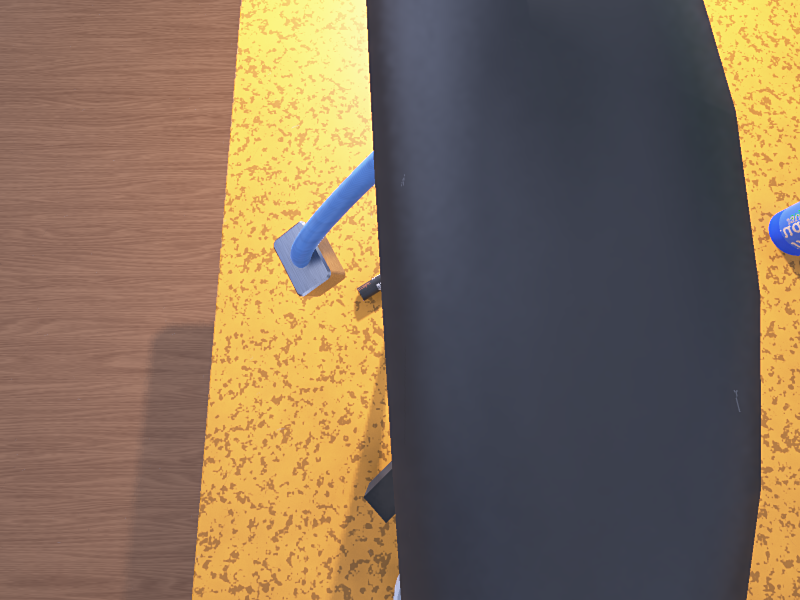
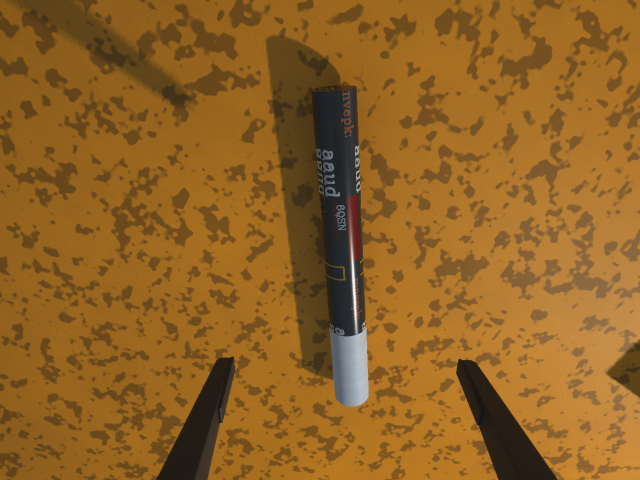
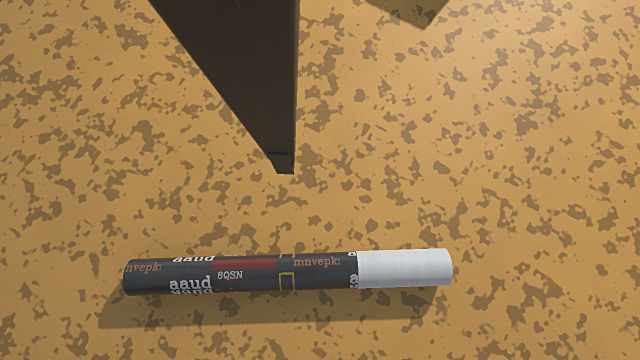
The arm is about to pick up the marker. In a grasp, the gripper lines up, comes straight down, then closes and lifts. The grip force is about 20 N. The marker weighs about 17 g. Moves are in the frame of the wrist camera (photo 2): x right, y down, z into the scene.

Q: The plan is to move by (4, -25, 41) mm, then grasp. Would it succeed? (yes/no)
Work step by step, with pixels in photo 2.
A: Open fingertips: (264, 270) and (434, 272)
Their height above the table: 20 mm
Way in: clear.
Between the pads: nothing. They close 3 mm short of it.
Answer: no
